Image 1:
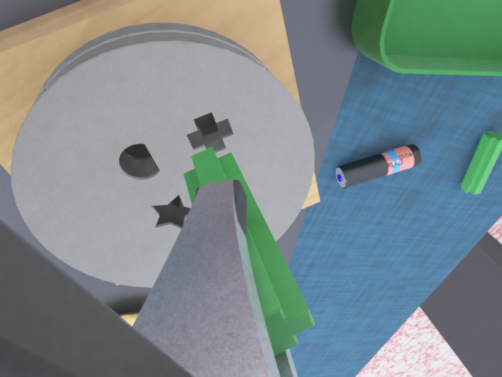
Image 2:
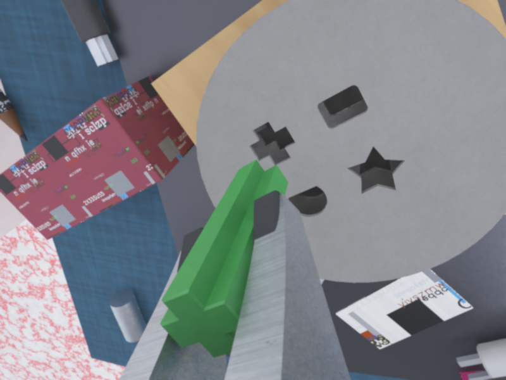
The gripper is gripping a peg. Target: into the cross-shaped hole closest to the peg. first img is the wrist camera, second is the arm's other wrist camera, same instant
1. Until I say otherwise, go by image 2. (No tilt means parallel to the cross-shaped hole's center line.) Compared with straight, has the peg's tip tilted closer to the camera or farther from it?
Farther from the camera.
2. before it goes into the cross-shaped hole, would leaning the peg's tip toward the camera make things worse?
no
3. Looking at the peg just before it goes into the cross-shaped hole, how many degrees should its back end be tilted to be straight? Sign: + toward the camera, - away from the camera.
-2°
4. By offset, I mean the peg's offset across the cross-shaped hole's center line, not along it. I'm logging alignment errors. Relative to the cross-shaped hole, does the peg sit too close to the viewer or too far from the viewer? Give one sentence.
It sits too far from the viewer.
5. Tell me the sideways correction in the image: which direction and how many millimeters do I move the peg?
Left, 2.2 mm
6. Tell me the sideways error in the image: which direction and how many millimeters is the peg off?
Right, 2.2 mm
